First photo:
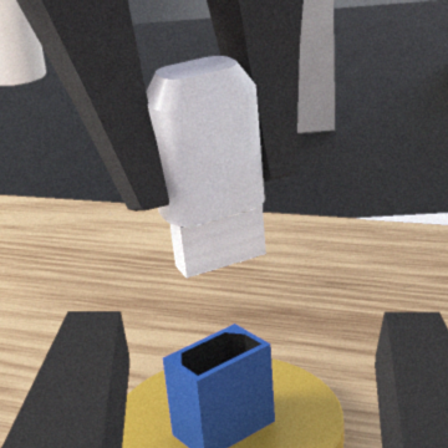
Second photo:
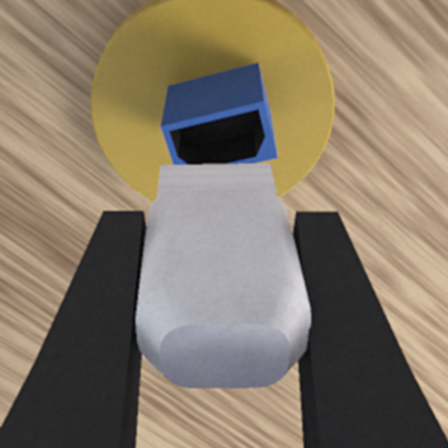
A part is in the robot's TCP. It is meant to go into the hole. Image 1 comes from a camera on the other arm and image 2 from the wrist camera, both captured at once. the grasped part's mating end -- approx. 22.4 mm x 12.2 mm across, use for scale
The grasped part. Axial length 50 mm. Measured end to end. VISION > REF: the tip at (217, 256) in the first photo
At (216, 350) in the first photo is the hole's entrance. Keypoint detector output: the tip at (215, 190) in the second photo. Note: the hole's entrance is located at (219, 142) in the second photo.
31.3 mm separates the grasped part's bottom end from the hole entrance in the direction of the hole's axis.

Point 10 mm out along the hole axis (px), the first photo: (213, 320)
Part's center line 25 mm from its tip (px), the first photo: (207, 168)
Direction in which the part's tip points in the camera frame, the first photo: [0.11, 0.85, 0.52]
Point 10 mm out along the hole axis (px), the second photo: (219, 161)
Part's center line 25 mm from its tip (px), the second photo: (218, 257)
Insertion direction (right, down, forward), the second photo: [0.05, -0.52, 0.85]
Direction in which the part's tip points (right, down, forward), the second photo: [0.01, -0.49, 0.87]
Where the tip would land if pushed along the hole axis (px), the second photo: (216, 126)
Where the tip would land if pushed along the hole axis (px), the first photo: (226, 357)
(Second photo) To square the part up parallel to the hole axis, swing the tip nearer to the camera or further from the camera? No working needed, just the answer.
Nearer
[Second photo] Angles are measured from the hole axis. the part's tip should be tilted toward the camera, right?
yes
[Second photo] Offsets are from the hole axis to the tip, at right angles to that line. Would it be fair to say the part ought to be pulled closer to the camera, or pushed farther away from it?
pushed
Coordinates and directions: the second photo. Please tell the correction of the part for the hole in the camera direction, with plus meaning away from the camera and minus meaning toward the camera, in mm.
+4 mm
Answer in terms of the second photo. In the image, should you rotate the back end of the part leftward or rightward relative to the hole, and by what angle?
Leftward, 2°
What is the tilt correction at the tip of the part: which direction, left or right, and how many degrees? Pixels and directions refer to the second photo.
Right, 2°
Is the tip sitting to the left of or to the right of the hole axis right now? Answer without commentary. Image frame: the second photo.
Left
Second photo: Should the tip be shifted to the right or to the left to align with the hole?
Right
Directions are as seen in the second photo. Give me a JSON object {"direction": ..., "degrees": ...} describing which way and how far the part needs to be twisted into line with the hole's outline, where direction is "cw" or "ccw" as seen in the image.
{"direction": "ccw", "degrees": 15}
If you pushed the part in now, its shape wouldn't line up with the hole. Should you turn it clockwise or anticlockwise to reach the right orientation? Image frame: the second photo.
Turn it anticlockwise.
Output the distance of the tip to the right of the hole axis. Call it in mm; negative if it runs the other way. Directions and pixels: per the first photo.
2
